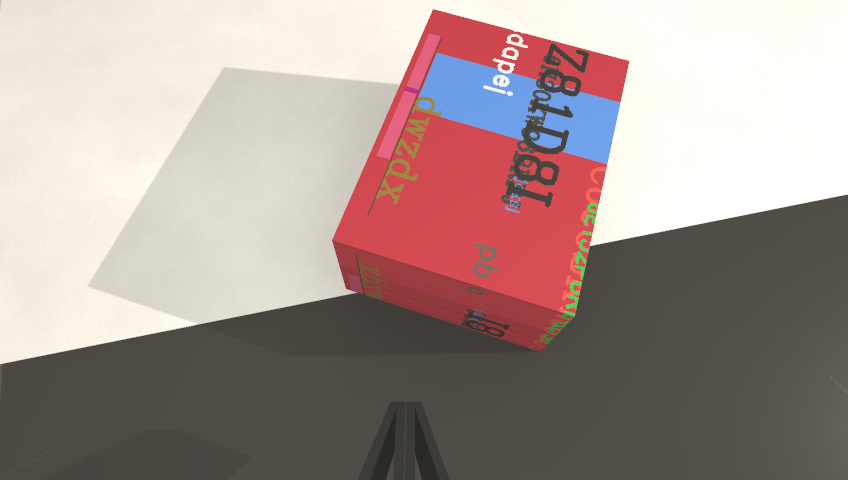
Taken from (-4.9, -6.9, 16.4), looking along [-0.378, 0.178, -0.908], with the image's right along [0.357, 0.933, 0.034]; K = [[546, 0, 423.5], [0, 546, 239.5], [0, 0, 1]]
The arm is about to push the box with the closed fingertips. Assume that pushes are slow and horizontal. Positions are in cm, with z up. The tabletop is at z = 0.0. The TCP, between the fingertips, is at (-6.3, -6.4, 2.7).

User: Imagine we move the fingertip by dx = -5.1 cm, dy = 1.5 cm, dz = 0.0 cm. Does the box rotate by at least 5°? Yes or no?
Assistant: Yes

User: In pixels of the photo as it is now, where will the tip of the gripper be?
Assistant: (395, 223)

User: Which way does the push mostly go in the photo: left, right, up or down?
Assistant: up

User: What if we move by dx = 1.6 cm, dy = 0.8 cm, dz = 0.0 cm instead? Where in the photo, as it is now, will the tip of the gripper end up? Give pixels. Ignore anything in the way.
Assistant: (460, 477)

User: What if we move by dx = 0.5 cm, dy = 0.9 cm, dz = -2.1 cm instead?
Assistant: (443, 435)

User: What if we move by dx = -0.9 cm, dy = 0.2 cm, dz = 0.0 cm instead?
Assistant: (401, 381)

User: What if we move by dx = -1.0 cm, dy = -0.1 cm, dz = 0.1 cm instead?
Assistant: (386, 382)

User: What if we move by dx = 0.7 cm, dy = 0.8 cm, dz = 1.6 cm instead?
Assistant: (451, 429)
